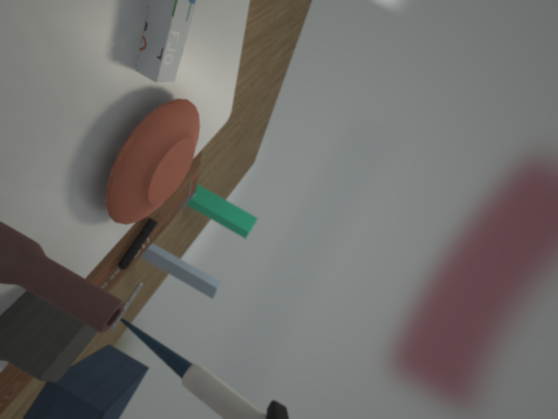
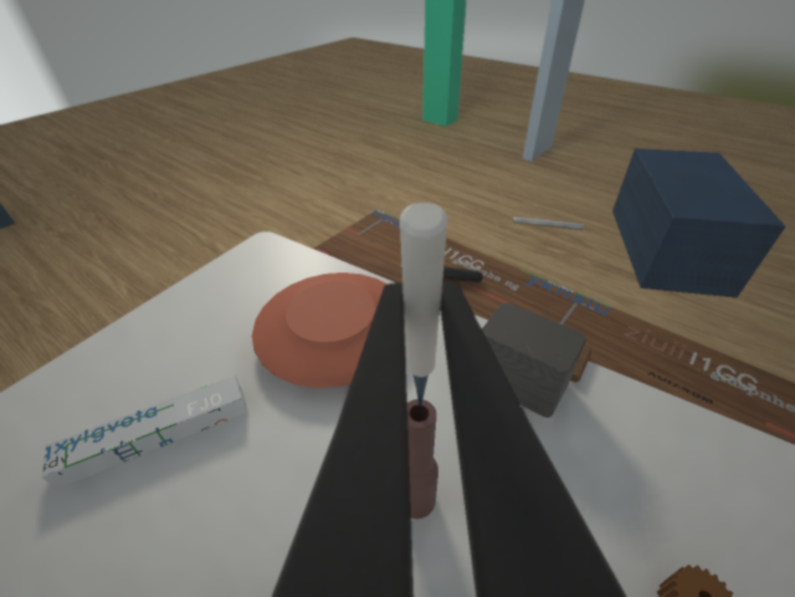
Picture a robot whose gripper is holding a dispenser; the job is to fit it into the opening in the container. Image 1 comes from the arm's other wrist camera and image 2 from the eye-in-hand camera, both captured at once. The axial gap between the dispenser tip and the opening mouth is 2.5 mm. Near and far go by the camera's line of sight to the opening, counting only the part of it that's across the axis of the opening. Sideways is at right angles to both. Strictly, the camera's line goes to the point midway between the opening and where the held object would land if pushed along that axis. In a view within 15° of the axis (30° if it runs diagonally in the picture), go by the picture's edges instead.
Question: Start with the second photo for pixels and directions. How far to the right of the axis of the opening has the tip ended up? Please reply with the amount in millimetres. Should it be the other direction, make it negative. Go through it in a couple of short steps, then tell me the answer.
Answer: Tip at [420, 404], opening at [419, 413]
Gap along the axis ≈ 2.5 mm
Pushed straight in, it lands at [420, 408]
Its miss has a component of 0.9 px to the right
Scale that way ≈ 2.46 px/mm
Offset = 0.9 / 2.46 = 0.4 mm
Answer: 0.4
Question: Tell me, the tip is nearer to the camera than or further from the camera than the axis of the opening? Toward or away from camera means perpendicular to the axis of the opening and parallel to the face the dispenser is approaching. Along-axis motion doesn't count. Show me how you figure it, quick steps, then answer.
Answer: The second photo: tip at [420, 404], opening at [419, 413]
The first photo: tip at [121, 319], opening at [113, 317]
Let g be the gap along the axis, d the offset away from the second photo's camera, and s the offset to the right in the second photo
s ≈ 0.4 mm
In the second photo it looks 3.4 mm out along the axis: 0.55 g + 0.84 d = 3.4
In the first photo it looks 3.1 mm out along the axis: 0.97 g + 0.23 d + 0.12 s = 3.1
Solving: g = 2.6 mm, d = 2.4 mm
Answer: further
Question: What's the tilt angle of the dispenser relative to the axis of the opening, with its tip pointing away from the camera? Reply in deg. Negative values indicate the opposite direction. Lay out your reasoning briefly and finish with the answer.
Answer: If it were straight, the dispenser would be seen about 34° from end-on
It's seen about 20° from end-on
Its back end leans 34 - 20 = 14° nearer to the camera, so its tip points further from the camera
Answer: 14
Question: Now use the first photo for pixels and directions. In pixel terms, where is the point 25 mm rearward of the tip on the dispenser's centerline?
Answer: [164, 353]
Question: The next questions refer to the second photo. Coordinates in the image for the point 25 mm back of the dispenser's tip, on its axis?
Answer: [420, 380]
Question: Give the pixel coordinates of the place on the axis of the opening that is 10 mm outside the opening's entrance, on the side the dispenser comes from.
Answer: [419, 398]
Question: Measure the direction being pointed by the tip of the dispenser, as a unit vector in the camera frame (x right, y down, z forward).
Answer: [0.04, 0.55, 0.83]
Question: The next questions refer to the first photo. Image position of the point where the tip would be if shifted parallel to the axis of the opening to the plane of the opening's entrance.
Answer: [116, 316]
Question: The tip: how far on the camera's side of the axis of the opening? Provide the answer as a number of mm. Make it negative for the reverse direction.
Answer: -2.3
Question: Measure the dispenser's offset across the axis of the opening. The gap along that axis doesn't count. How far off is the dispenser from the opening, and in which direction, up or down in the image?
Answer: 0.8 mm up
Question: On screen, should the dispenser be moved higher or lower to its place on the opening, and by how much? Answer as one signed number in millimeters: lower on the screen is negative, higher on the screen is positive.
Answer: -0.8 mm
